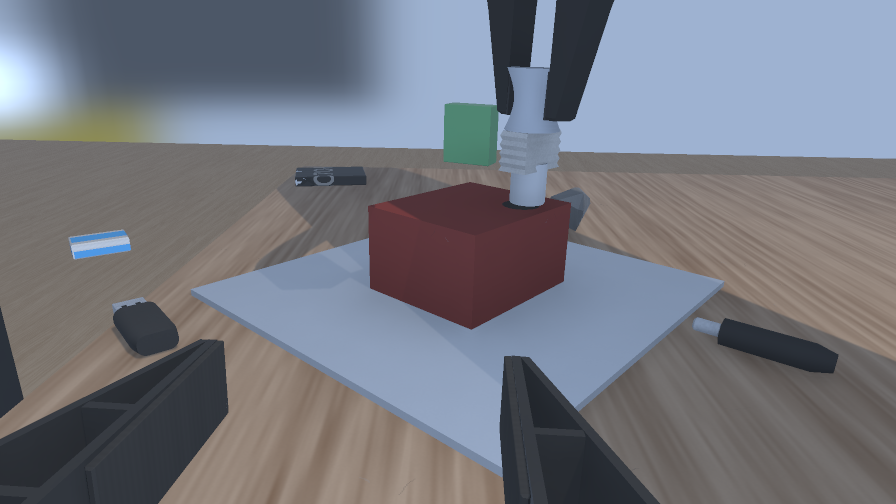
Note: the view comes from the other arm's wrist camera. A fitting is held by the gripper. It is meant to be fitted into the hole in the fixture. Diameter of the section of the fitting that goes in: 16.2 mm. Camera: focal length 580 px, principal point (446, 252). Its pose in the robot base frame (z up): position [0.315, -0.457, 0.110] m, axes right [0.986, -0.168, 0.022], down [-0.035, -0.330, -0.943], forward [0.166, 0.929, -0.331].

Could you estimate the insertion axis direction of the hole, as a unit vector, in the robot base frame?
[0.00, 0.00, -1.00]
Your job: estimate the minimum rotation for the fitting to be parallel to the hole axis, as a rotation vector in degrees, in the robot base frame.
[0, 0, 0]
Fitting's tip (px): (526, 202)
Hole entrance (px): (520, 204)
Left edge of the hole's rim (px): (502, 203)
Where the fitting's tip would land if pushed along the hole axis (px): (526, 205)
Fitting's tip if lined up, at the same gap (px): (520, 202)
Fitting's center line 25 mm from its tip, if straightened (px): (530, 147)
